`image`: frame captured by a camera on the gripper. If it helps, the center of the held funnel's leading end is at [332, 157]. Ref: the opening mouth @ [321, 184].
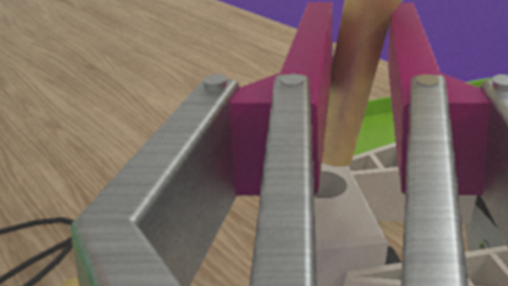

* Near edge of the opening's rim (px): [320, 198]
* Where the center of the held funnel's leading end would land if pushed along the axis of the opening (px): [329, 187]
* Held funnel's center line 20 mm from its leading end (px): [348, 92]
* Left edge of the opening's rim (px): [296, 181]
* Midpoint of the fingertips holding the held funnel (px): [360, 36]
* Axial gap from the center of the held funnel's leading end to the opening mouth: 9.5 mm
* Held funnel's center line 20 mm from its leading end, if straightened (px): [339, 92]
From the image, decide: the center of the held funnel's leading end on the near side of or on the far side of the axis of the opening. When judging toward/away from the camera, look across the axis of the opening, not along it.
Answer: Near side
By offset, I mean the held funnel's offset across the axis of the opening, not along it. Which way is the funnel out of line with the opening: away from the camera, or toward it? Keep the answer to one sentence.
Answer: It is out of line toward the camera.
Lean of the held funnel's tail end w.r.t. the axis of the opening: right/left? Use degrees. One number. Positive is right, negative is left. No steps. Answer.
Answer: 7
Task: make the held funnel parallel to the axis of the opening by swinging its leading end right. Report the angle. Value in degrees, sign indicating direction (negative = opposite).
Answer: 7
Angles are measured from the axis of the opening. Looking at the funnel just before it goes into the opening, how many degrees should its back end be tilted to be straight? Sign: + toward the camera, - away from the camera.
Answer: +5°
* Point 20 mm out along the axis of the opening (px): [328, 120]
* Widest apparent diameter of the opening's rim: 51 px
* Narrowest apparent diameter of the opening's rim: 28 px
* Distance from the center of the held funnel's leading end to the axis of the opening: 2.9 mm
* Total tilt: 9 degrees
